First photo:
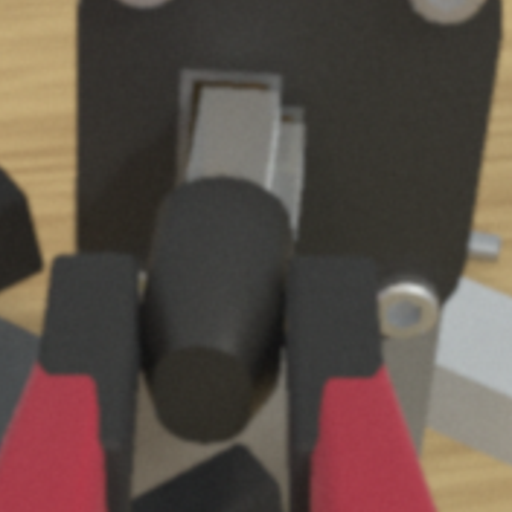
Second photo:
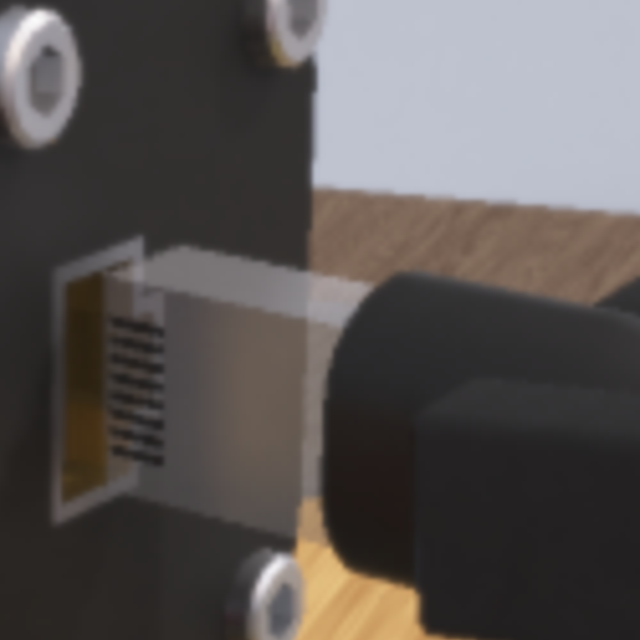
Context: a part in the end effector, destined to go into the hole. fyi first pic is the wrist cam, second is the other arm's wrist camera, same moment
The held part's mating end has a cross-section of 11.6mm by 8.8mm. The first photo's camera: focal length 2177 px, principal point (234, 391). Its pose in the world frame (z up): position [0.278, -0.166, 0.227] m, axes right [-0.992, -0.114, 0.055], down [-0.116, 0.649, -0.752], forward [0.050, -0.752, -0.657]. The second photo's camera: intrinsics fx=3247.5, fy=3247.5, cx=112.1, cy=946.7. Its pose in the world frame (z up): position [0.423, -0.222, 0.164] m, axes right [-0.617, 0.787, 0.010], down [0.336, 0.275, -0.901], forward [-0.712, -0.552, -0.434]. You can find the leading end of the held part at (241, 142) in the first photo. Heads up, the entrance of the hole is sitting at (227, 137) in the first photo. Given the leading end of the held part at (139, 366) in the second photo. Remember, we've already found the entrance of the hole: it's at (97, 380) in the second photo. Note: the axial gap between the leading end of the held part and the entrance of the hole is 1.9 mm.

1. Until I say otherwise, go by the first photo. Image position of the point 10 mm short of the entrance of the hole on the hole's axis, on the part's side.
(225, 203)
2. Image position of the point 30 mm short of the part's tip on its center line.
(207, 364)
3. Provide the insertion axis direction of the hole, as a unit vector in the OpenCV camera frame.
[0.01, -0.66, 0.75]
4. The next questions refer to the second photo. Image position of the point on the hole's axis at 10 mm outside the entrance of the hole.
(261, 411)
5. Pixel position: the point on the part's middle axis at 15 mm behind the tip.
(379, 422)
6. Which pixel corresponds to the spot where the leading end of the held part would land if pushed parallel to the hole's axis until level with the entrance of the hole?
(109, 361)
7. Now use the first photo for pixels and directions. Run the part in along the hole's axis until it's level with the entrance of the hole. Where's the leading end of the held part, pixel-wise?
(241, 130)
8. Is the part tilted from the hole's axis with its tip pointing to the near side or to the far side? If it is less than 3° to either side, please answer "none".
none
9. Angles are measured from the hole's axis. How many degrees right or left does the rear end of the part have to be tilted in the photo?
5° right.
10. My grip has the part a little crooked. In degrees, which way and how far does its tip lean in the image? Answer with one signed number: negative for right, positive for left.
-5°
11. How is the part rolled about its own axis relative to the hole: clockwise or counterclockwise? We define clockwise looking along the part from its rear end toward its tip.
Counterclockwise
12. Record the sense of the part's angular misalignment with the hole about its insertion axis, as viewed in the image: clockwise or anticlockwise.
anticlockwise
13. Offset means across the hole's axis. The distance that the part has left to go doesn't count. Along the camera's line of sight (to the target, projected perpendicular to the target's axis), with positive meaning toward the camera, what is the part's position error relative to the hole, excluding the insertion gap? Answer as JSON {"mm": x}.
{"mm": 0.7}
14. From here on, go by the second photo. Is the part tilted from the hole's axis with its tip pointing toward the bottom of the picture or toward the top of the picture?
Up
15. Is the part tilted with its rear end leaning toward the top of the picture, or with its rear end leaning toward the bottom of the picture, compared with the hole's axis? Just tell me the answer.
Down
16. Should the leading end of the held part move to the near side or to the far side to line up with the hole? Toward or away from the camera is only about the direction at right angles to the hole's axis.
Near side
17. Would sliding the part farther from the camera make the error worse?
Yes
